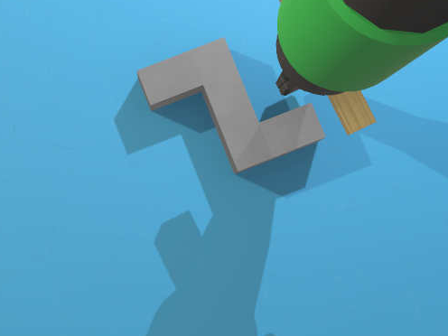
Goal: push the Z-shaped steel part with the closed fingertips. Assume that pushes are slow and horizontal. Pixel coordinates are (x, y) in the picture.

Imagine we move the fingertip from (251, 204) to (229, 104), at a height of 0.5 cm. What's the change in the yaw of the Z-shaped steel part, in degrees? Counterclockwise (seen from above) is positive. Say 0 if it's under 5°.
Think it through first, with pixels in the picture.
In the picture, it goes mostly up.
The center of mass is at (229, 106).
The push's line passes through the center of mass.
Pushing up, through the center of mass, slides it with almost no turn.
Answer: 0
